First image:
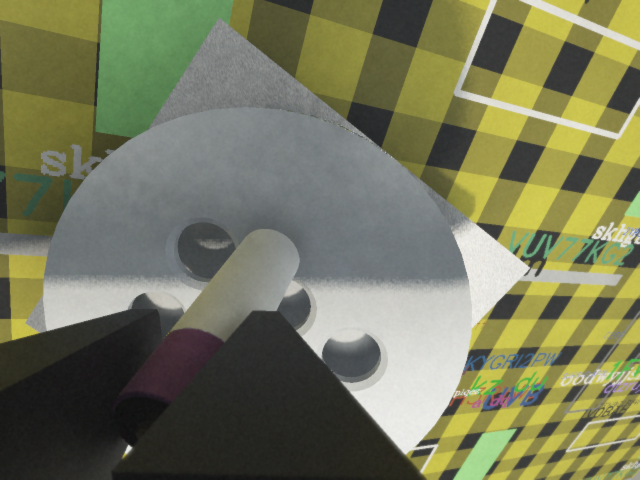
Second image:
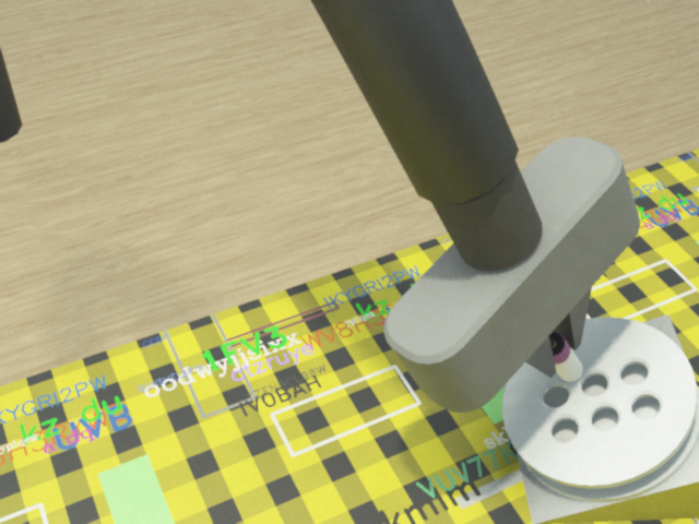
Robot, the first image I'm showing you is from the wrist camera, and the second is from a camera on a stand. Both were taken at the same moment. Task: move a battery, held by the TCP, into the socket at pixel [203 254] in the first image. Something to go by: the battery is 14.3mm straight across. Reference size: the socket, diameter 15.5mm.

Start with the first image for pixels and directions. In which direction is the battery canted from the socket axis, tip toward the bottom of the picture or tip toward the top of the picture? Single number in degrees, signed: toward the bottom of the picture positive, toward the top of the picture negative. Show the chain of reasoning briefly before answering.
Tip at [270, 255]
30 mm back along its center line: [216, 338]
If it were straight, that would be at [245, 309]
The difference has a component of 32.2 px toward the bottom of the picture
At about 5.28 px/mm, that's 32.2 / 5.28 = 6.1 mm
Its tail end leans asin(6.1 / 30) = 12° that way, so its tip points toward the top of the picture
=> -12
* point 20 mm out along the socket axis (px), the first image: [174, 285]
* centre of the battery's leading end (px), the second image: [570, 370]
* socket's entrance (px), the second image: [555, 394]
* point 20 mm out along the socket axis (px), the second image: [545, 376]
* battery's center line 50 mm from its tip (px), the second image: [551, 343]
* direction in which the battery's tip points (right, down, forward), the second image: [0.41, 0.39, 0.83]
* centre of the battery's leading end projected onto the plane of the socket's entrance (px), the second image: [571, 372]
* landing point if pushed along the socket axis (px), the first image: [272, 251]

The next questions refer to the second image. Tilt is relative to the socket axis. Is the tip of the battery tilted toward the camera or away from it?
away

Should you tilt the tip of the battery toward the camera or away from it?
toward
